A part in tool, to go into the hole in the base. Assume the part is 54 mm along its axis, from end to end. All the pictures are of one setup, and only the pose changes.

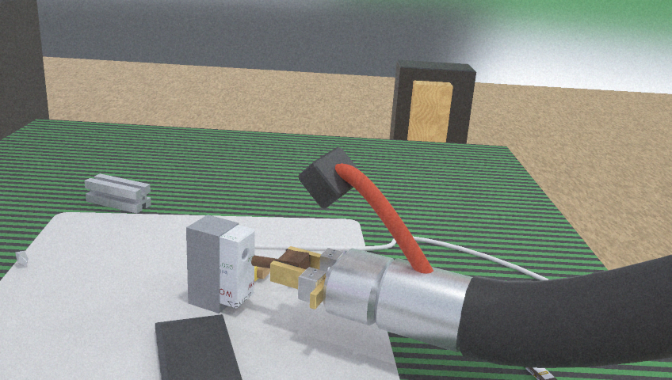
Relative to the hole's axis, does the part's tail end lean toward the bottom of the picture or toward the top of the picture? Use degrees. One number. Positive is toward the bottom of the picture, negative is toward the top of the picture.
-6.2
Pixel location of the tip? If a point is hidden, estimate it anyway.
(254, 260)
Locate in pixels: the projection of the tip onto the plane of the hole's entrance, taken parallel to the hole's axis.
(249, 259)
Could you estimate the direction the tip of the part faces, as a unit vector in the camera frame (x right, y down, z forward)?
[-0.92, -0.09, 0.39]

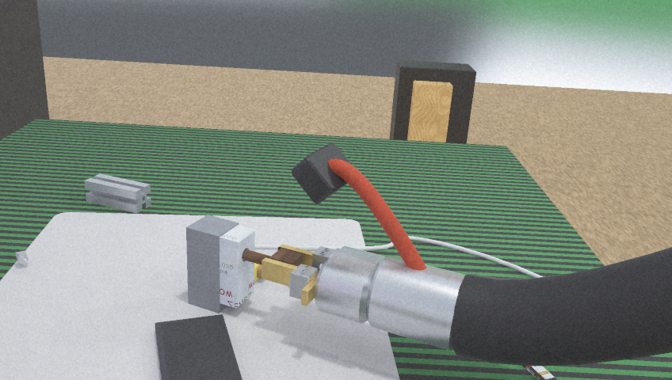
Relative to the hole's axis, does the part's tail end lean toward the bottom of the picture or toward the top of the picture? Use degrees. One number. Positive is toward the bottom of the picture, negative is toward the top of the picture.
0.0
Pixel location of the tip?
(245, 254)
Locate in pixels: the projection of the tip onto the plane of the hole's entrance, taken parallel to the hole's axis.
(245, 254)
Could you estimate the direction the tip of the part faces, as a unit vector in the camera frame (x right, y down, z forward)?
[-0.91, -0.20, 0.37]

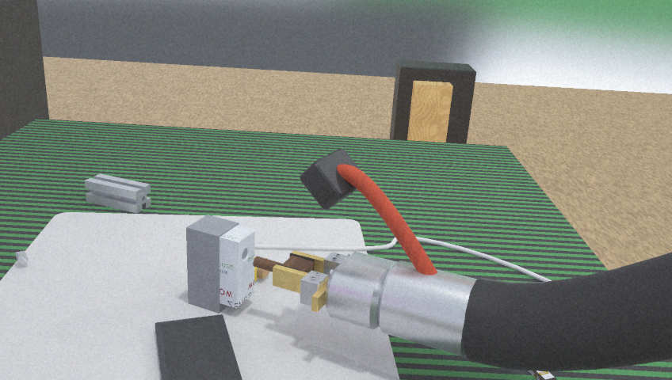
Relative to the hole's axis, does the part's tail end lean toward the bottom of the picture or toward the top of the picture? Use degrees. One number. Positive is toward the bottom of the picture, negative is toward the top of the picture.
1.0
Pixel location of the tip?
(255, 261)
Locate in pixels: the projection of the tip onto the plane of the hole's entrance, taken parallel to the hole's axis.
(245, 258)
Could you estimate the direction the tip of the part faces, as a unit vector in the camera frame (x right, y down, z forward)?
[-0.92, -0.23, 0.31]

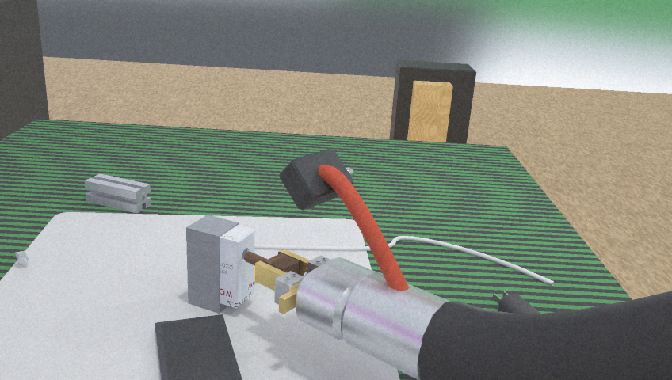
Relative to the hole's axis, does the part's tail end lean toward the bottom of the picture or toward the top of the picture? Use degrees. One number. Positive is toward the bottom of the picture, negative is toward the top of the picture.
6.8
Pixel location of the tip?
(248, 256)
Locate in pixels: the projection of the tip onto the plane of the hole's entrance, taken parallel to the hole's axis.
(244, 255)
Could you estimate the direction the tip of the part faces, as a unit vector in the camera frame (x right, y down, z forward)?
[-0.78, -0.26, 0.58]

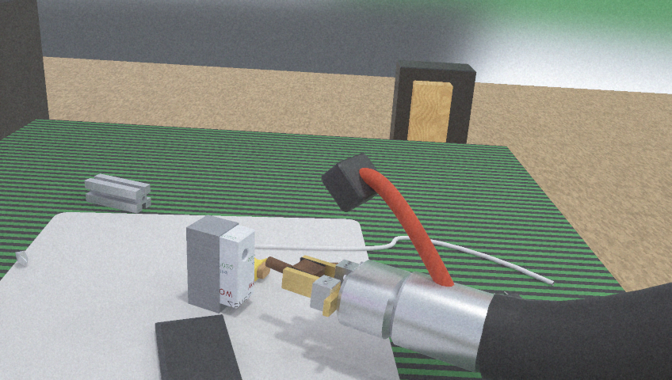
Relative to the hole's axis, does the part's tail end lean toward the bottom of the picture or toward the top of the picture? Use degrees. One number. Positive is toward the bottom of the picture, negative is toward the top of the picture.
6.1
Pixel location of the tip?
(268, 261)
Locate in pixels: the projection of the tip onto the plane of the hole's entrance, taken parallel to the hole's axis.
(244, 254)
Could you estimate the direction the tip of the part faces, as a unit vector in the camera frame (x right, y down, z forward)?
[-0.85, -0.28, 0.45]

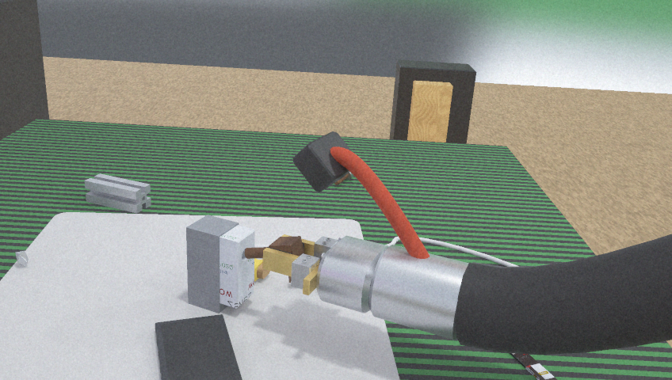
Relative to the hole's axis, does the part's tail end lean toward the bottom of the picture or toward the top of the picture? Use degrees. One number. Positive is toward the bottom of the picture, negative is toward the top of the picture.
-14.3
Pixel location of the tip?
(247, 253)
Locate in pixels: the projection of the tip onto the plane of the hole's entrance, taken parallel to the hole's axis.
(244, 252)
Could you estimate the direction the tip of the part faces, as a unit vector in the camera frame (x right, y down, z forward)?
[-0.90, 0.07, 0.43]

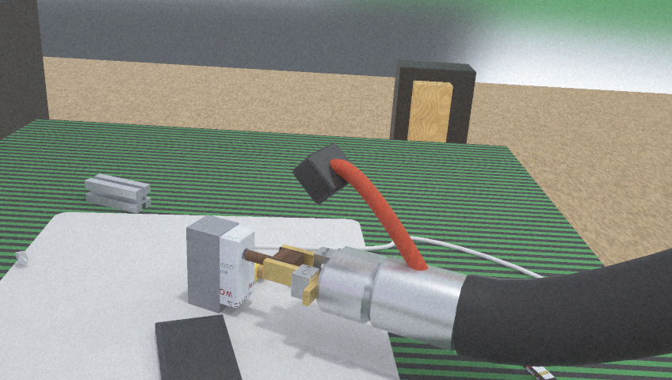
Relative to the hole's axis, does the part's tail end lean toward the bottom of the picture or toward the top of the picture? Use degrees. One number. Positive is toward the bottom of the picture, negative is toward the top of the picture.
0.0
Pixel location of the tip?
(247, 255)
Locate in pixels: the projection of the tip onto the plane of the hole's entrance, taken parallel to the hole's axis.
(245, 254)
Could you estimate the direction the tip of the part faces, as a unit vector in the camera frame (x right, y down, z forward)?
[-0.91, -0.20, 0.37]

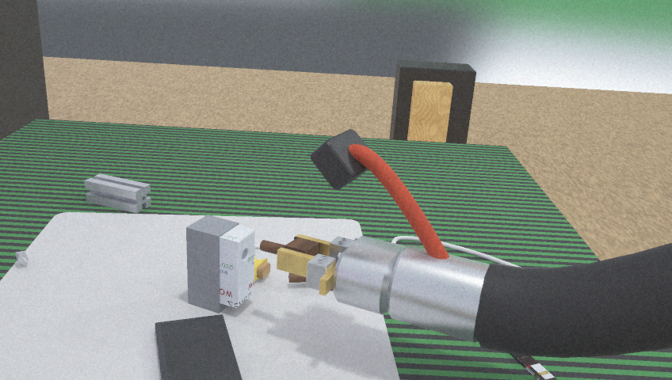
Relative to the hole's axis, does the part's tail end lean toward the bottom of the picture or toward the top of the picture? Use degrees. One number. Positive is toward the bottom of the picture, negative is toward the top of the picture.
-0.6
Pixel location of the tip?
(263, 245)
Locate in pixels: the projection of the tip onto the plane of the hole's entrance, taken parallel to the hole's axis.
(245, 240)
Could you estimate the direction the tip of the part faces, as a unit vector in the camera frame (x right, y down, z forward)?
[-0.86, -0.16, 0.48]
